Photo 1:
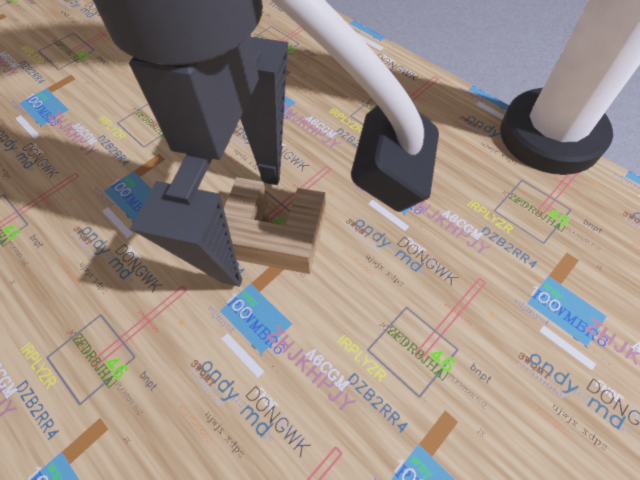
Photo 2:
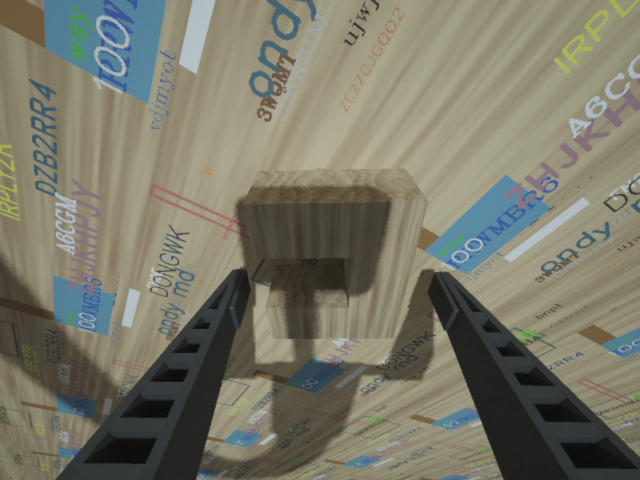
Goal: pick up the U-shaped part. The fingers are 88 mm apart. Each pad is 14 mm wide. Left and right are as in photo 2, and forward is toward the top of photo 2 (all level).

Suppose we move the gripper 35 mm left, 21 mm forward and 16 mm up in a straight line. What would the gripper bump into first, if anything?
The U-shaped part
